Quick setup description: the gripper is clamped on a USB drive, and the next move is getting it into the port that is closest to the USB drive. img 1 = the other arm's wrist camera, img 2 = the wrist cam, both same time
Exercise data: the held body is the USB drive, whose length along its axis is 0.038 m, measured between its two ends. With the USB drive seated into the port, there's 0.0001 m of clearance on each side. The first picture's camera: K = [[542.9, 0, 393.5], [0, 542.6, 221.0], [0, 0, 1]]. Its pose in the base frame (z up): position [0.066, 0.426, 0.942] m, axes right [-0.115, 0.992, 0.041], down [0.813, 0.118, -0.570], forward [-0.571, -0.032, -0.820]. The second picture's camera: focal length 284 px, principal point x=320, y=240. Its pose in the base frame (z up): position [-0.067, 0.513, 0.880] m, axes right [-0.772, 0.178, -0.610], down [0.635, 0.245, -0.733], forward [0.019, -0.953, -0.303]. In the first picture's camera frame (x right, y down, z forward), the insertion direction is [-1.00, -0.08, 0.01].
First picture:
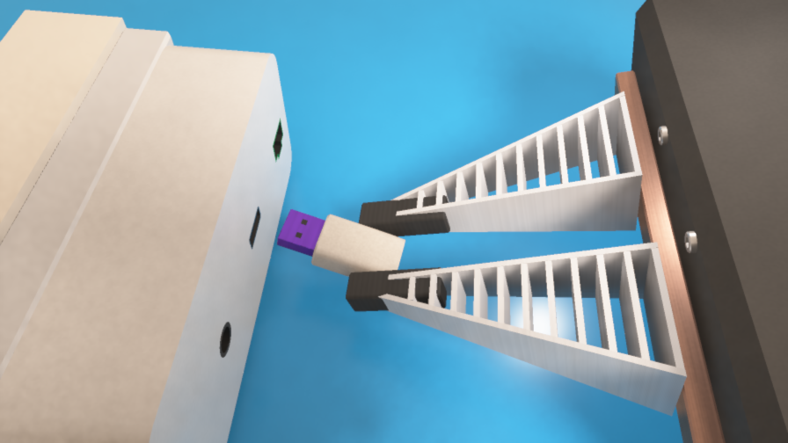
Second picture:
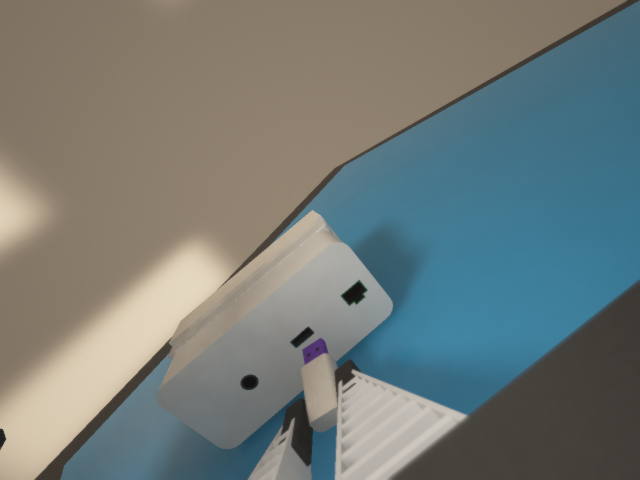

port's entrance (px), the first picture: x=255, y=227
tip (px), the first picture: x=283, y=226
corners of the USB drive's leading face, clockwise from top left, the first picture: x=290, y=208, x=289, y=216, x=276, y=245, x=277, y=237
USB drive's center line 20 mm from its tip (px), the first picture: x=343, y=246
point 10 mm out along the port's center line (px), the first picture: x=287, y=230
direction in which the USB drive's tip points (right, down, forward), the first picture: [-0.95, -0.32, -0.05]
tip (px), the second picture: x=313, y=345
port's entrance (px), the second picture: x=302, y=337
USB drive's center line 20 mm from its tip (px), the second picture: x=321, y=379
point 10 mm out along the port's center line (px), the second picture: x=305, y=348
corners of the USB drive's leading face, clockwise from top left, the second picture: x=301, y=349, x=320, y=337, x=325, y=341, x=306, y=353
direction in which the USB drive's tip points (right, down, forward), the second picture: [-0.19, -0.45, 0.87]
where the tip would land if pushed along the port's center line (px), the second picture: x=310, y=337
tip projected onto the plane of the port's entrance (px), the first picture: x=259, y=224
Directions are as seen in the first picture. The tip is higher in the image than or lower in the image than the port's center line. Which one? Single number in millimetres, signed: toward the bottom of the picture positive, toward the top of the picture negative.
-1.0
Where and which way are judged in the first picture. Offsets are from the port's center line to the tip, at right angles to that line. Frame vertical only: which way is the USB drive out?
Toward the top
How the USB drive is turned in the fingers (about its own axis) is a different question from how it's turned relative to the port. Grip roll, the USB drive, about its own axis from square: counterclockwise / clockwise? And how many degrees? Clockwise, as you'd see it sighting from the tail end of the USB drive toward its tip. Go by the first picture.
0 degrees
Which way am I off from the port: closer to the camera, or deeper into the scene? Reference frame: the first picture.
Deeper into the scene.
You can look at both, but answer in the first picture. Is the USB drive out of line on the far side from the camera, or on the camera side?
On the far side from the camera, 4.7 mm.
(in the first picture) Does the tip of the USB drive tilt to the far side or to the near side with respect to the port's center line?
near side
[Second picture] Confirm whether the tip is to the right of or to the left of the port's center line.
right
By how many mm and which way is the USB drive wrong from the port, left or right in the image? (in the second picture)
4.5 mm right
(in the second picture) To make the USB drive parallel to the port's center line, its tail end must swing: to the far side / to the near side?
near side
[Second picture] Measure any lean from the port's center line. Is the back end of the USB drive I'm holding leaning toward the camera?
No.
